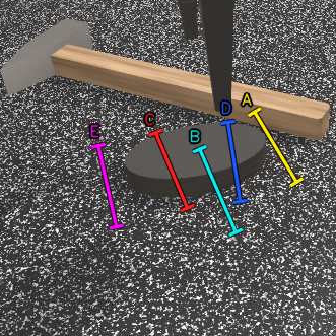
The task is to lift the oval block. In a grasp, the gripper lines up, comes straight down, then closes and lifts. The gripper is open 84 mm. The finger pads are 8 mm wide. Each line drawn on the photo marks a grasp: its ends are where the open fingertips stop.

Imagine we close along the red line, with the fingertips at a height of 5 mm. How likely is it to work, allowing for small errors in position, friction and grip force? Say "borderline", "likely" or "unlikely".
likely
